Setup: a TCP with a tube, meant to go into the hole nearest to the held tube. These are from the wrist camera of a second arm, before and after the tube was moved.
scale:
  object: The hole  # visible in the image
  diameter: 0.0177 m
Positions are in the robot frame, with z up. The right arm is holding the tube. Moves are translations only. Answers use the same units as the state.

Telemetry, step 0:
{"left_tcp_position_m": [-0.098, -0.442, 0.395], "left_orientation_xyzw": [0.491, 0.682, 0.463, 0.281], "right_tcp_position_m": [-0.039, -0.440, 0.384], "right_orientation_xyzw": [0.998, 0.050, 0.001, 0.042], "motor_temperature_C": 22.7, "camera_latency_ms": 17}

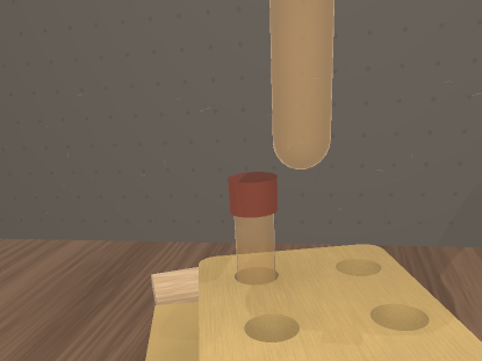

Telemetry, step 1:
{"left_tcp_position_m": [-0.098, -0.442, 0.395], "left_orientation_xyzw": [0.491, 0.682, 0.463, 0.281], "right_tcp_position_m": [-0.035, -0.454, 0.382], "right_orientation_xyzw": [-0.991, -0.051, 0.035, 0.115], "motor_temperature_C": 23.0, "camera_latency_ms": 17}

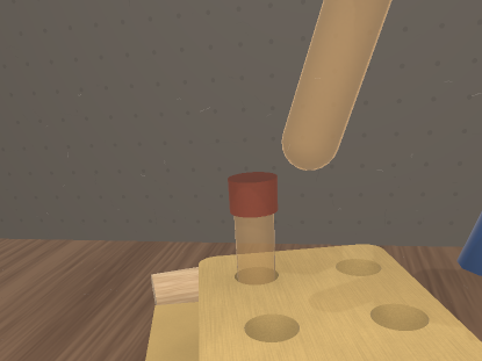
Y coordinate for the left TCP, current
-0.442
